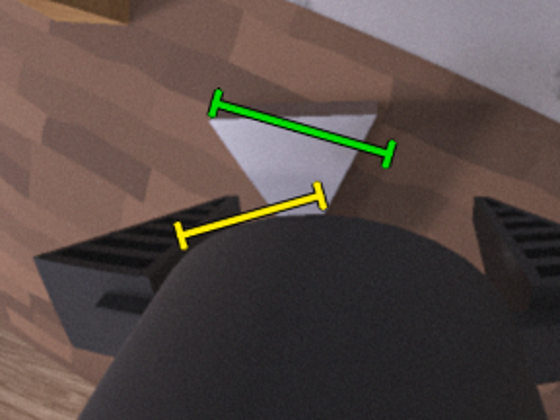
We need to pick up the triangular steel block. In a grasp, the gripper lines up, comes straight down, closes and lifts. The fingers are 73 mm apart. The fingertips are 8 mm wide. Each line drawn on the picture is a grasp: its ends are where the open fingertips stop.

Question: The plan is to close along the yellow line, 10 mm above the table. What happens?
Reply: A finger hits the triangular steel block on the way in.
